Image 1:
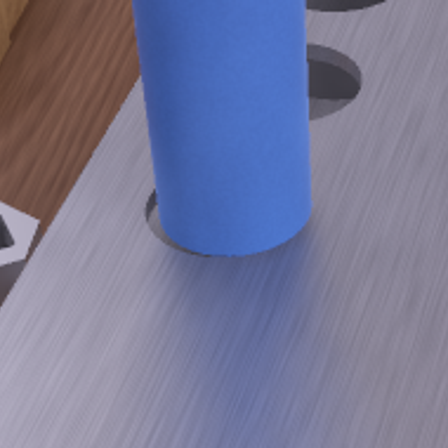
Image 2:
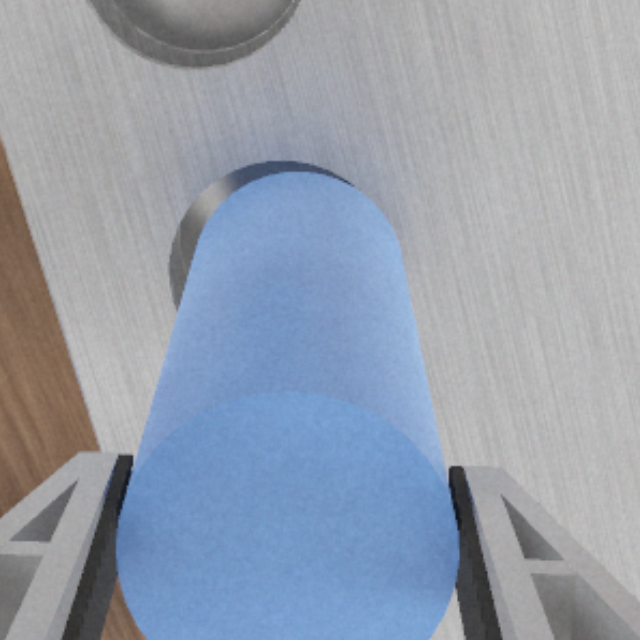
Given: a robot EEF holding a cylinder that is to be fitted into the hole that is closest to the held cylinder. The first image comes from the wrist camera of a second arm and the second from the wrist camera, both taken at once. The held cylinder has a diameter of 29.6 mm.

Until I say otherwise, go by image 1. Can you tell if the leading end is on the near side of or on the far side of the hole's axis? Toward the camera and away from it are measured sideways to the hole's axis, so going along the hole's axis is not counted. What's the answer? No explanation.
Near side
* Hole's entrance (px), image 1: (226, 206)
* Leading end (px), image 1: (235, 208)
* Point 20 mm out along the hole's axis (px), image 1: (221, 115)
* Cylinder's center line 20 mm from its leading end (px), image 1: (227, 117)
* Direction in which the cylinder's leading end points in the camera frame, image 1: [0.10, 0.65, 0.75]
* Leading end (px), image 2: (298, 276)
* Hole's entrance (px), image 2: (282, 273)
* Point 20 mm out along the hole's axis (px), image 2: (281, 309)
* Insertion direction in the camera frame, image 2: [-0.02, -0.30, 0.95]
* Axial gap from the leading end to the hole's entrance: 0.5 mm
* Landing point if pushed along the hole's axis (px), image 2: (298, 275)
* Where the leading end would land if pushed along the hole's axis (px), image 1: (235, 210)
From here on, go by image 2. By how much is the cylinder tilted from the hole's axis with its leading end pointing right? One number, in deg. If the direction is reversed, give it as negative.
1
